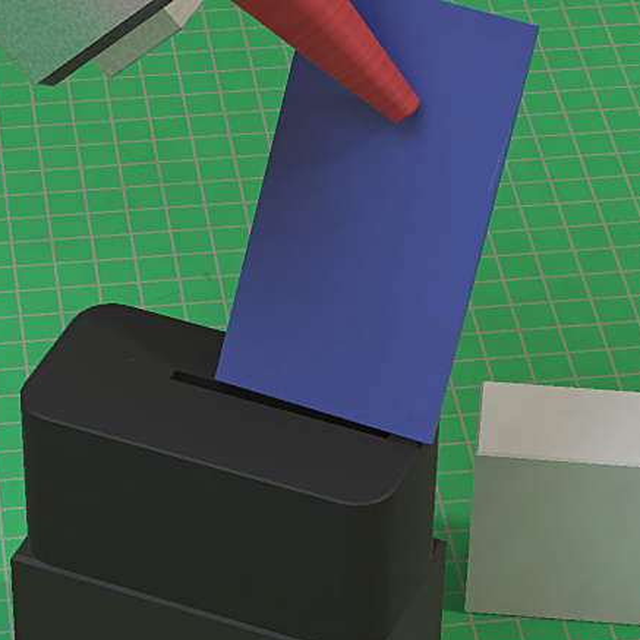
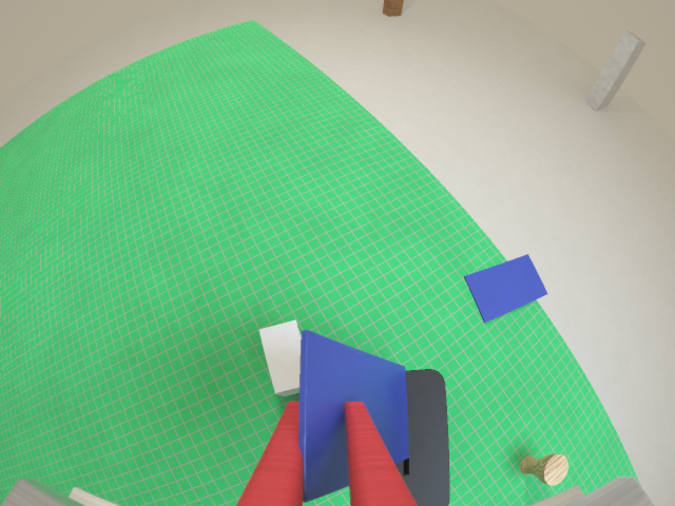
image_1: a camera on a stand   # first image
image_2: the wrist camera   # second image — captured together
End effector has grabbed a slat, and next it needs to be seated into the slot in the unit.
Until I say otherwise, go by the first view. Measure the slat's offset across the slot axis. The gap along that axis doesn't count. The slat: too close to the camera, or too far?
Too close
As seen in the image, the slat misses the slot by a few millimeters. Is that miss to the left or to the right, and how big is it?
To the right, 9 mm
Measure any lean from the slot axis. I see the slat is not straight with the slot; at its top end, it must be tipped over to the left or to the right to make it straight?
It must be tipped to the left.
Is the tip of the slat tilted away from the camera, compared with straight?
No
